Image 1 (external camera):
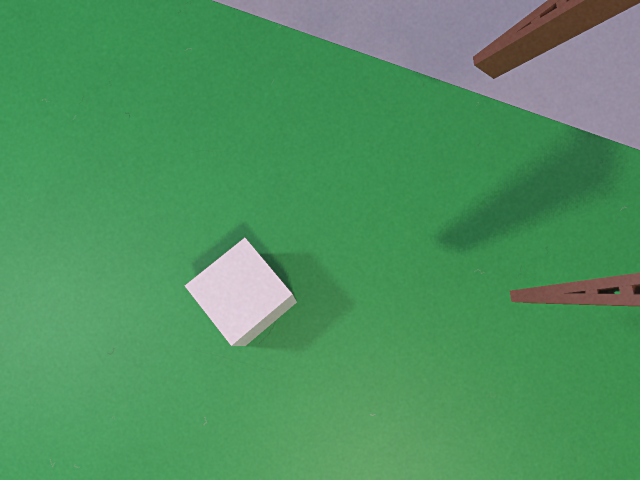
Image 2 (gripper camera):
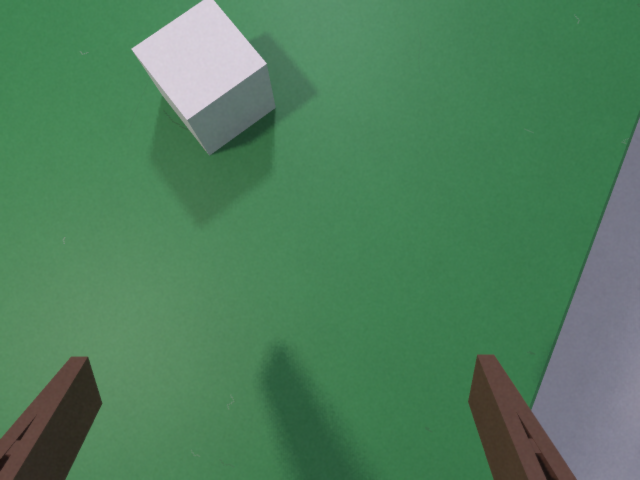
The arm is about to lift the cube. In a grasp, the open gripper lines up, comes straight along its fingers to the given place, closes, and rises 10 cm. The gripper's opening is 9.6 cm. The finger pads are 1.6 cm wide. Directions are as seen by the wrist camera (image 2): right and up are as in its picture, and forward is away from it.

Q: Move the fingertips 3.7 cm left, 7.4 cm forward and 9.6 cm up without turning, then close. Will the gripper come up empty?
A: No.

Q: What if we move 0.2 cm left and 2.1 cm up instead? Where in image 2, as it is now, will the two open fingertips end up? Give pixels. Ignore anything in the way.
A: (85, 299) and (462, 297)

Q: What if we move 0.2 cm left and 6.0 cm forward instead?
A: (161, 335) and (417, 334)

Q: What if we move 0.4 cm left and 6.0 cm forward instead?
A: (157, 335) and (413, 334)
